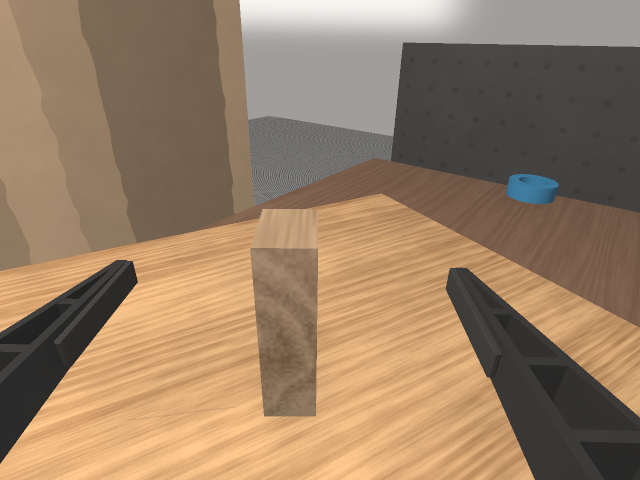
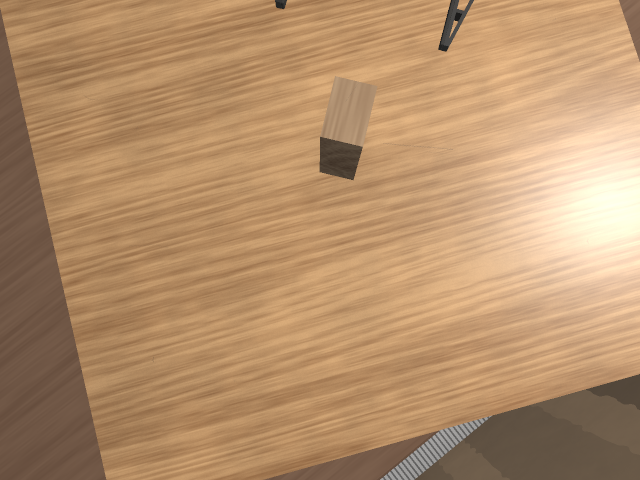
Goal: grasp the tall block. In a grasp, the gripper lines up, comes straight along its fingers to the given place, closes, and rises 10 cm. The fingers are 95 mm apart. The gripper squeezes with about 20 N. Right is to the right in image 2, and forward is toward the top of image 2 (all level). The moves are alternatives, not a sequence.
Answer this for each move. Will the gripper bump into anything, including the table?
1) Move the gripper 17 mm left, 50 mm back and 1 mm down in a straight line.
No.
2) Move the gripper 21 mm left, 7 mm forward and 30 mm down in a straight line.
No.
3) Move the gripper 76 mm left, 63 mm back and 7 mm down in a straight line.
Yes.
